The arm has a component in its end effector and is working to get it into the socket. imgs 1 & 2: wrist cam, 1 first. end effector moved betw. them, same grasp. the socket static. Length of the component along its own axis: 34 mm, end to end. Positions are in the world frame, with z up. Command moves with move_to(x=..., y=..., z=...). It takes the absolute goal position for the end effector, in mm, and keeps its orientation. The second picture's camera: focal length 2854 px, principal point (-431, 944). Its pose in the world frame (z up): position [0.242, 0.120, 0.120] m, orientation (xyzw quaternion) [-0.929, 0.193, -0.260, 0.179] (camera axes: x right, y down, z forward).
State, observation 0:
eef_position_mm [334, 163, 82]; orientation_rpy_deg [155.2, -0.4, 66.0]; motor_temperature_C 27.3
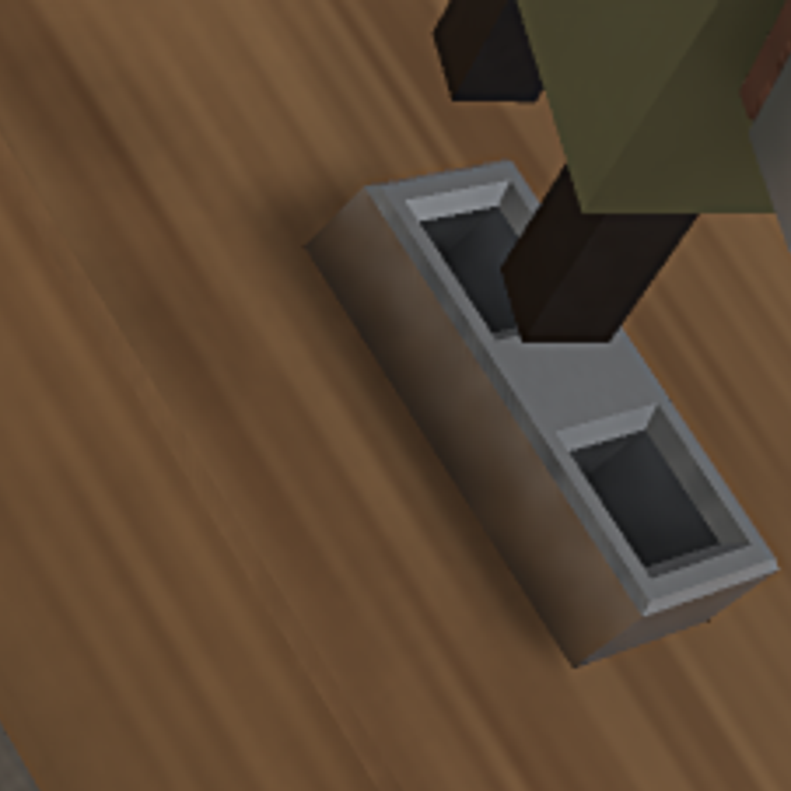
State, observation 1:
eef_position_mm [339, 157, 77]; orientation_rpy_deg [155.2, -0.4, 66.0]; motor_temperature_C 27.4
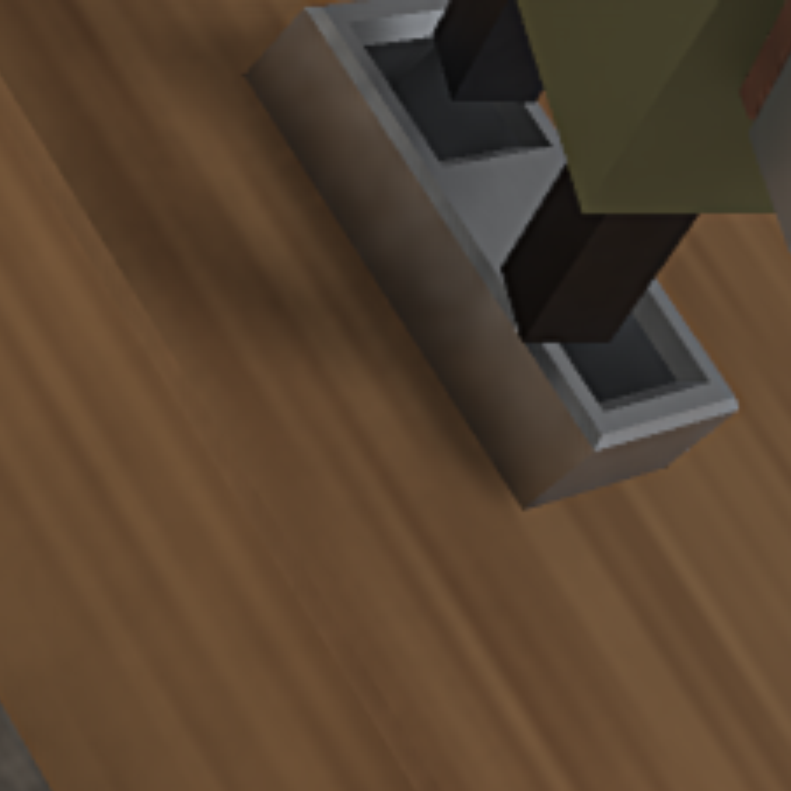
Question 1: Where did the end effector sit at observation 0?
[334, 163, 82]

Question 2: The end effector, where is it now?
[339, 157, 77]

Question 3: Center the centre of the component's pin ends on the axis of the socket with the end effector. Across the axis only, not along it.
move_to(x=342, y=157, z=77)

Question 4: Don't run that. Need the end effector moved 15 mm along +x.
move_to(x=354, y=157, z=77)
